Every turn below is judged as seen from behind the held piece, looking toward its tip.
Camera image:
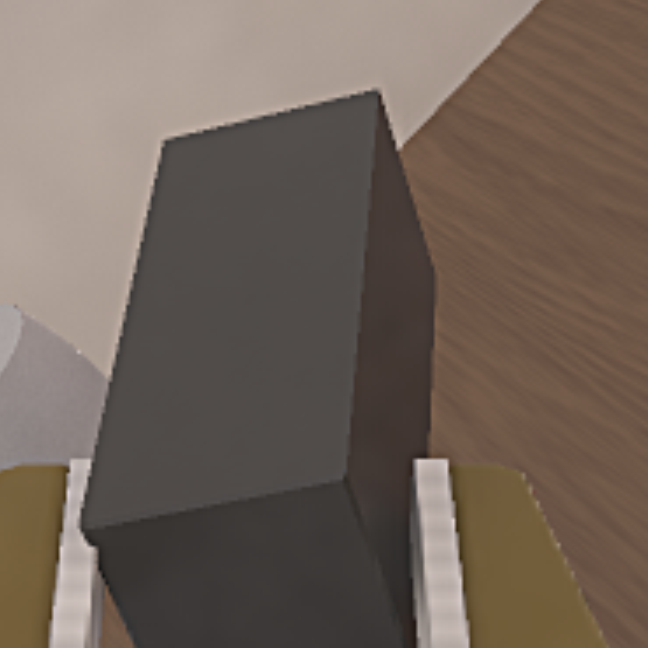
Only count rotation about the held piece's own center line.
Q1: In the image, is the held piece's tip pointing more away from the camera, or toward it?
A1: away
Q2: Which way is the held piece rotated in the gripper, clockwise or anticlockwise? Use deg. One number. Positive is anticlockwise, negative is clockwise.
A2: 17
